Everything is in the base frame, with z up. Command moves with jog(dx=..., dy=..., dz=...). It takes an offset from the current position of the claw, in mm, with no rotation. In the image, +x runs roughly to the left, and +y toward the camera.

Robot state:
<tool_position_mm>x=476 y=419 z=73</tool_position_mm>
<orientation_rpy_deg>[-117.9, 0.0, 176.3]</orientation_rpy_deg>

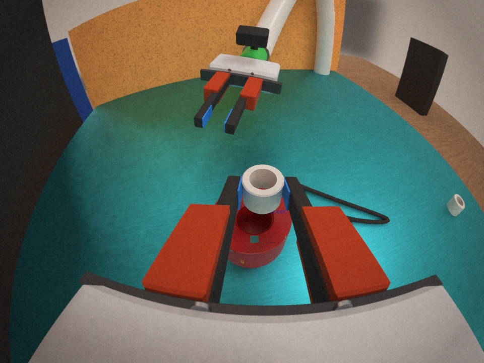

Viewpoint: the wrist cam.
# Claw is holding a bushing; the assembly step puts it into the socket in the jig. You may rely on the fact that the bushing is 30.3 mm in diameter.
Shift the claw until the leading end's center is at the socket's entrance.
jog(dx=6, dy=5, dz=-21)

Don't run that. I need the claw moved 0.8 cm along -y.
jog(dx=0, dy=-8, dz=0)
